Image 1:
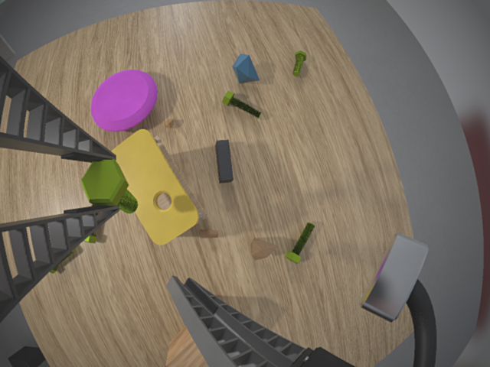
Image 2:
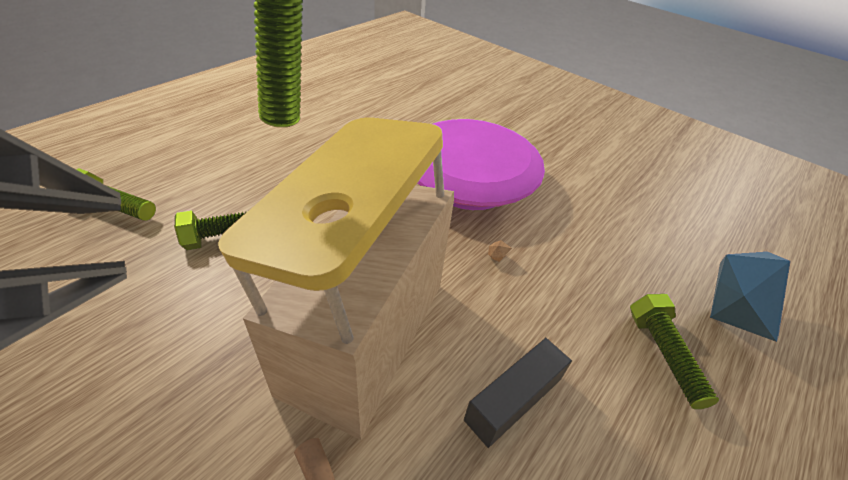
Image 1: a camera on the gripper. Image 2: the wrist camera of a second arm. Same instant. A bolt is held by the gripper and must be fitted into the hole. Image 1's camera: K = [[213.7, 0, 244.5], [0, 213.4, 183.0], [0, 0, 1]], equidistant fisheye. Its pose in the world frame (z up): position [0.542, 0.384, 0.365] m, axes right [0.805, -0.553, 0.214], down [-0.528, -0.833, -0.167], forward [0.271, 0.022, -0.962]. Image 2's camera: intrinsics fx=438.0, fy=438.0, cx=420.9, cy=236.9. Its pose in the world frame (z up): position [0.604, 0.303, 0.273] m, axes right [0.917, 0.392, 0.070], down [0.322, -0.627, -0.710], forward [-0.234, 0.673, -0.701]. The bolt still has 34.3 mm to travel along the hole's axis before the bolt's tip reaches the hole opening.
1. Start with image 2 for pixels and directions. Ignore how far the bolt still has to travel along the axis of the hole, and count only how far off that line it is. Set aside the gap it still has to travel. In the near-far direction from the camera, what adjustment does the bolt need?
Move it nearer the camera.
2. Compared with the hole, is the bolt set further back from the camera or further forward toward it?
Further back
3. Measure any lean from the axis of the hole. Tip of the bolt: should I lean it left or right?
Right.
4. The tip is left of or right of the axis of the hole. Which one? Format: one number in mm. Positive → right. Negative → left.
-7.7
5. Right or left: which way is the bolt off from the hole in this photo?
It's off to the left.
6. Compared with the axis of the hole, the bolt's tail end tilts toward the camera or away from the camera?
toward
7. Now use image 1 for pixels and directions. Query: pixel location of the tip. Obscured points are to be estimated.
[129, 204]
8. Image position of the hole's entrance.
[162, 201]
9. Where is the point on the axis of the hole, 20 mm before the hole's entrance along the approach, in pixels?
[156, 201]
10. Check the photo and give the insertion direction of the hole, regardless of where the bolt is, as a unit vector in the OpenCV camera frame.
[-0.07, 0.07, 1.00]
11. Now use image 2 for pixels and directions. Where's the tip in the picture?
[279, 117]
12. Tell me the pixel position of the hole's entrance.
[327, 207]
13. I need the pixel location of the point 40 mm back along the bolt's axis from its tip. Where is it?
[278, 10]
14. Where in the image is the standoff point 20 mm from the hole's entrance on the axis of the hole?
[315, 166]
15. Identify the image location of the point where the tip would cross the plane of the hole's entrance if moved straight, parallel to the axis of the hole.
[303, 189]
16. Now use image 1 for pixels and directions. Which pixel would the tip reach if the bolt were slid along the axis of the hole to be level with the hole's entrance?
[144, 204]
